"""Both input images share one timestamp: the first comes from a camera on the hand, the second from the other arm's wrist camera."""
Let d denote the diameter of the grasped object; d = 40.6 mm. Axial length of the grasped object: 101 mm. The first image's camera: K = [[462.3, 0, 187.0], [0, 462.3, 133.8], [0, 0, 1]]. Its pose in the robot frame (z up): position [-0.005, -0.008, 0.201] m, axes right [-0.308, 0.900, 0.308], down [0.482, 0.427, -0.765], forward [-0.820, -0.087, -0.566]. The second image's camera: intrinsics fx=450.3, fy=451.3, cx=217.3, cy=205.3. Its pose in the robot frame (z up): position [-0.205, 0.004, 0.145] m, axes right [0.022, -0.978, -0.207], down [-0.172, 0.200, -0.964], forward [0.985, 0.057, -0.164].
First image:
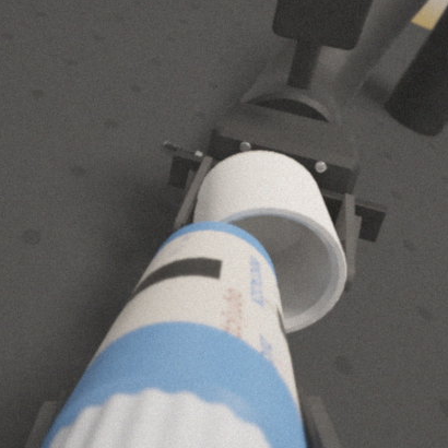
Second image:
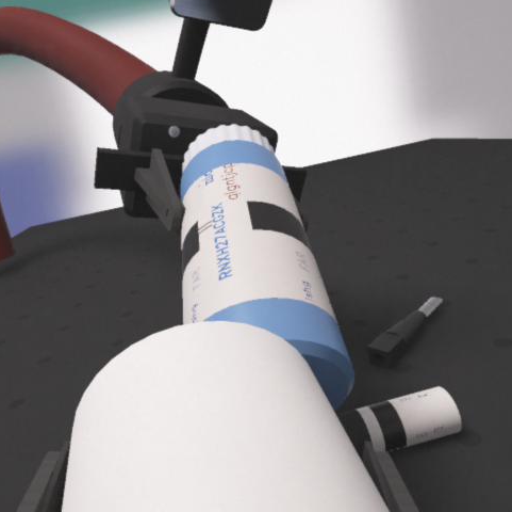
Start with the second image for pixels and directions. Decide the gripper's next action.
Swing the grasped object's tail end 10° left and 15° farther from the camera, pivoting on its leading end. Move the grasped object 16.8 mm left and 5.9 mm closer to the camera. Then guide it straight in.
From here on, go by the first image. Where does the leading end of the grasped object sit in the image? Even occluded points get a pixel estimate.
(212, 280)
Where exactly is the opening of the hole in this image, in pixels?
(266, 275)
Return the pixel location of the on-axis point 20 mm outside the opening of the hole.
(271, 318)
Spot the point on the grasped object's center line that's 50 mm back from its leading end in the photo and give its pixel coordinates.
(196, 365)
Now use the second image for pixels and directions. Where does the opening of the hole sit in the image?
(201, 424)
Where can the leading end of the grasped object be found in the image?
(271, 399)
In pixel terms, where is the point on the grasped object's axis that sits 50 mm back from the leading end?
(245, 252)
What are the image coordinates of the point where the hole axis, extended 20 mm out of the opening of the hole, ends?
(189, 362)
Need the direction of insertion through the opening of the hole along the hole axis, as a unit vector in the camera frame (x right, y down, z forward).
[0.19, 0.35, -0.92]
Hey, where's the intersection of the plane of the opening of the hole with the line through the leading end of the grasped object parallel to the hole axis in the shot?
(279, 418)
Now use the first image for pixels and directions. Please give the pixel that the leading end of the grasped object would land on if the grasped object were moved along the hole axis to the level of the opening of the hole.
(213, 269)
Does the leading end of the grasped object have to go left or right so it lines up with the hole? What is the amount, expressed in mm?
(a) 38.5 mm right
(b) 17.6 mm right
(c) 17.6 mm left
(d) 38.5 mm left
b
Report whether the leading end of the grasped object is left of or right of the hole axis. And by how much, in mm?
Left, 17.6 mm
